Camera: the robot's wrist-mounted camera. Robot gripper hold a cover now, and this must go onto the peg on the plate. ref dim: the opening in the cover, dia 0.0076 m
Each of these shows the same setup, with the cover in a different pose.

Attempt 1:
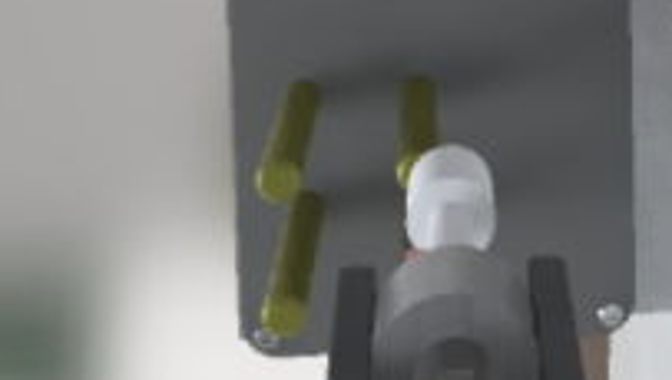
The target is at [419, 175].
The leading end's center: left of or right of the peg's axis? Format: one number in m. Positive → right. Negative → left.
+0.0048
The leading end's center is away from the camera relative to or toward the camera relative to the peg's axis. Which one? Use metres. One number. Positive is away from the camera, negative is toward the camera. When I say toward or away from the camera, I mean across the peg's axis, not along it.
-0.0018
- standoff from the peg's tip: 0.0105 m

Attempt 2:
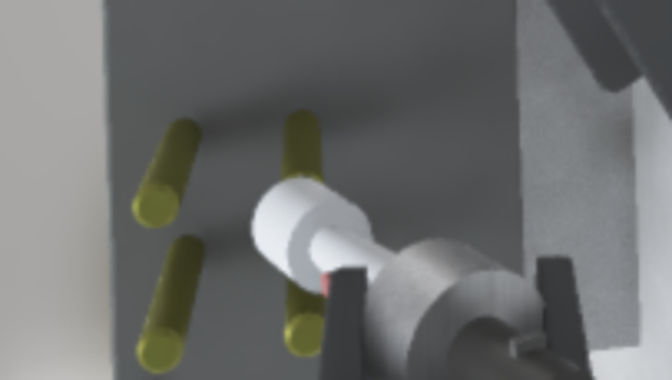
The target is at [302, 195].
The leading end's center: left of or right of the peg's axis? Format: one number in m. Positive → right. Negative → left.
-0.0014
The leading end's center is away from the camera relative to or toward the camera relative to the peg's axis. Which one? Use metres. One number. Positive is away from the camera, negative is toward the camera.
0.0000
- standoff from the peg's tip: 0.0130 m

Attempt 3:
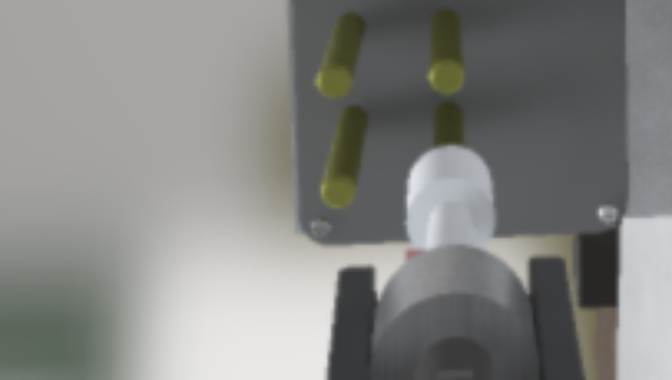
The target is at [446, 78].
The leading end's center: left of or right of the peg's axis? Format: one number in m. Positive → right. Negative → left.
0.0000
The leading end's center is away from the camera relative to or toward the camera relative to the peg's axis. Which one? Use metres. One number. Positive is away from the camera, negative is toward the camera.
0.0000
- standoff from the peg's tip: 0.0594 m

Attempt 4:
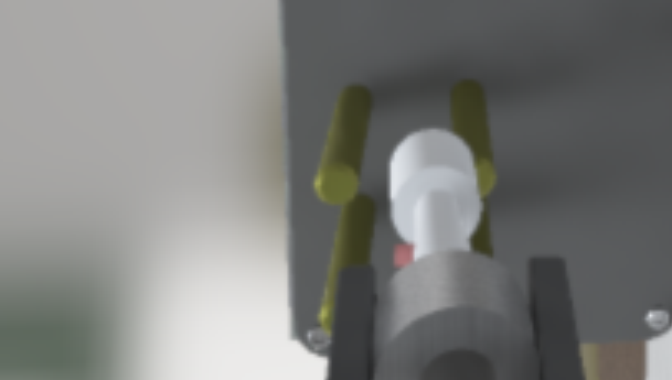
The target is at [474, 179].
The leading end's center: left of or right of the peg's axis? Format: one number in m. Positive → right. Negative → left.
-0.0067
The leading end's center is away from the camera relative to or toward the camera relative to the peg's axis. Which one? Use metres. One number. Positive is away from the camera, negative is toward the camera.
-0.0070
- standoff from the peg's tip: 0.0131 m

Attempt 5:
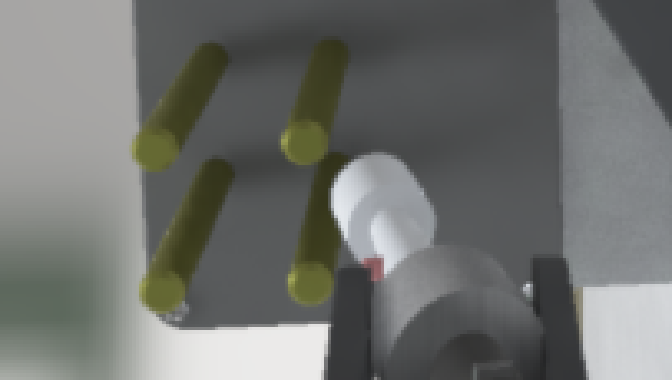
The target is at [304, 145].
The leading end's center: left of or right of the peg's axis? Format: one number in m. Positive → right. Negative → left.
+0.0117
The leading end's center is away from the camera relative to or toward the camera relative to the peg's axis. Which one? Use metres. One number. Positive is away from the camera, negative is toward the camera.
+0.0051
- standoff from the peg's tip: 0.0016 m

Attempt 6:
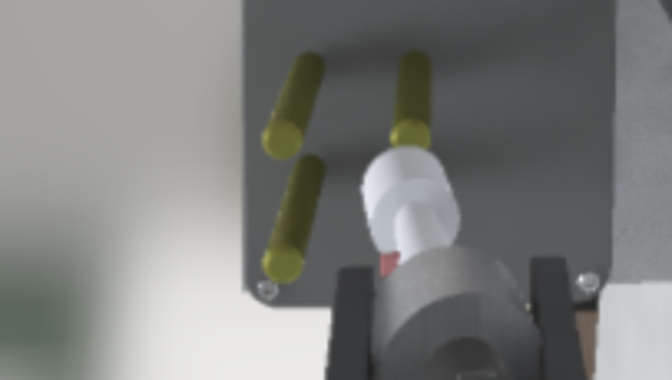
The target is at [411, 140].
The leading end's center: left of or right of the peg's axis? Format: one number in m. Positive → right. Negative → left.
-0.0006
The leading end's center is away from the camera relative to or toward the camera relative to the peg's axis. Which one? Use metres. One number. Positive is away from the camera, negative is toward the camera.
-0.0030
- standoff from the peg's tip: 0.0299 m

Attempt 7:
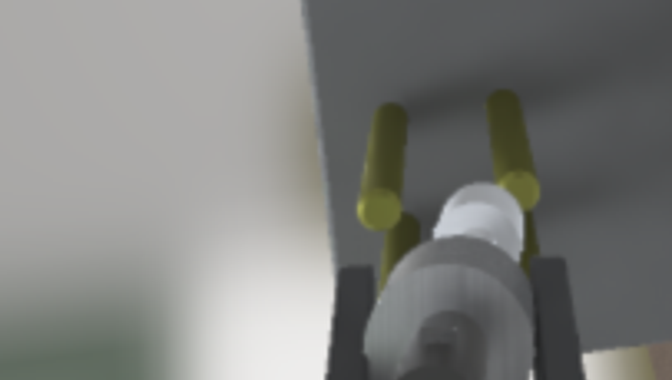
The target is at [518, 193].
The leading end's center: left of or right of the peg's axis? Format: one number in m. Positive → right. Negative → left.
-0.0063
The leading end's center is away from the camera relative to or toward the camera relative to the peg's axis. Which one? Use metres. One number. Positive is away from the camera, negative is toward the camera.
+0.0001
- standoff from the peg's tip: 0.0098 m

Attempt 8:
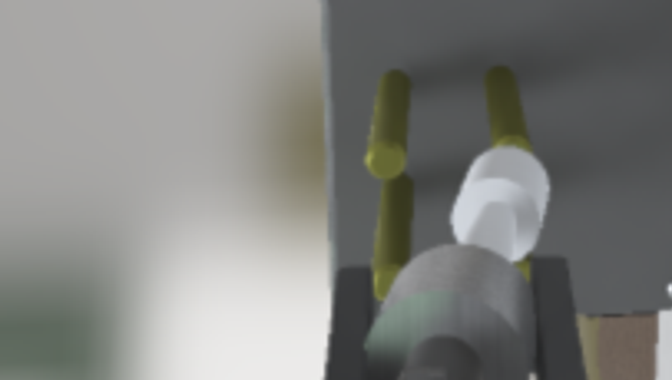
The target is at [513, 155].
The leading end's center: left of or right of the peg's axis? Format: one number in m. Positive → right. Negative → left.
-0.0017
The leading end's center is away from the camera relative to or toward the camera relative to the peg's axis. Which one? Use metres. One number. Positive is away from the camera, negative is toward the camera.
-0.0061
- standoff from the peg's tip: 0.0300 m
